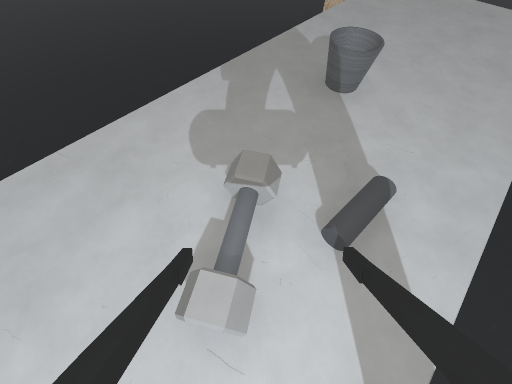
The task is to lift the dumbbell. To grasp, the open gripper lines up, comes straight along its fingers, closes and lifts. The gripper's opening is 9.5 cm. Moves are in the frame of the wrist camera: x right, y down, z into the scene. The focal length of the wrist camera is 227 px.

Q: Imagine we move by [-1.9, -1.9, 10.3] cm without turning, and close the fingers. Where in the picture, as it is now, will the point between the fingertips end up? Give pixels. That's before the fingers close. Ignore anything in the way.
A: [245, 211]

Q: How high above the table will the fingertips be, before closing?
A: 4.0 cm

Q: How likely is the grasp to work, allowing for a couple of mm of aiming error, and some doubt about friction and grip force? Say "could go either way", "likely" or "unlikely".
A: unlikely

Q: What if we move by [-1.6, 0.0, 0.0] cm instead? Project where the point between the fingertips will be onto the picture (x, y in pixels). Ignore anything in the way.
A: [243, 254]

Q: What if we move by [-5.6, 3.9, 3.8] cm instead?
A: [195, 290]

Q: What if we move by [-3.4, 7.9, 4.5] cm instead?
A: [224, 334]

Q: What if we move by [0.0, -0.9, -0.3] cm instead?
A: [268, 241]

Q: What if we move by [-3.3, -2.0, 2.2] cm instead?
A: [221, 218]

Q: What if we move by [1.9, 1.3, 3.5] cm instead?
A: [289, 258]

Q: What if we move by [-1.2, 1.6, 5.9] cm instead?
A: [251, 254]

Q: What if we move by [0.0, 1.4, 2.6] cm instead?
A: [266, 263]
